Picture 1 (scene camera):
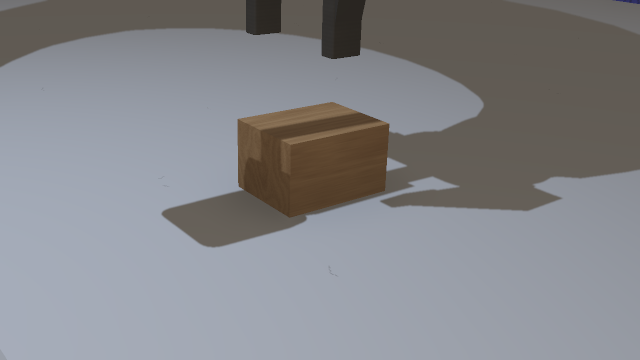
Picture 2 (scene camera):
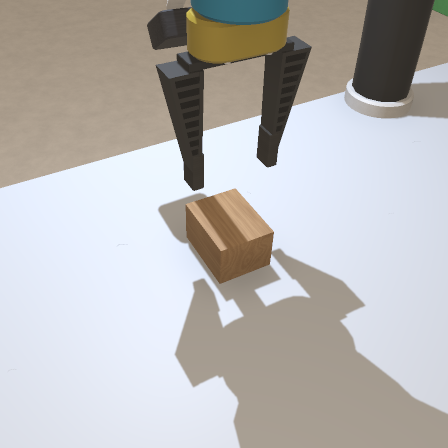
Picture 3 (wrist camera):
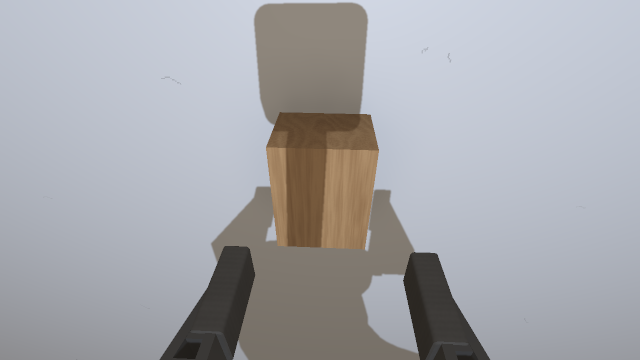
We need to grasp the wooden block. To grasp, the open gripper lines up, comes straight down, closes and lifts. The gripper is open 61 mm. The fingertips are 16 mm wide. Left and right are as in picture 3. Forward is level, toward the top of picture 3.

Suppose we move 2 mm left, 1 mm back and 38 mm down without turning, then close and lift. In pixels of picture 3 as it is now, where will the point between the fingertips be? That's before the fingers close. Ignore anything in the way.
(326, 204)

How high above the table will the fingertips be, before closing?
48 mm

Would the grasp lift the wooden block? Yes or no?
No

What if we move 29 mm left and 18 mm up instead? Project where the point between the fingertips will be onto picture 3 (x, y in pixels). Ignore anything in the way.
(246, 302)

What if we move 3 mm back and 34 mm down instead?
(330, 211)

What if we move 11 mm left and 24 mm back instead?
(303, 297)

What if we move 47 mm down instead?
(330, 191)

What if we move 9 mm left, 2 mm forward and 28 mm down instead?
(310, 211)

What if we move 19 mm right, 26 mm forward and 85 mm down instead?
(365, 116)

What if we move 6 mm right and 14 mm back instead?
(343, 285)

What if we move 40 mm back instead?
(327, 317)
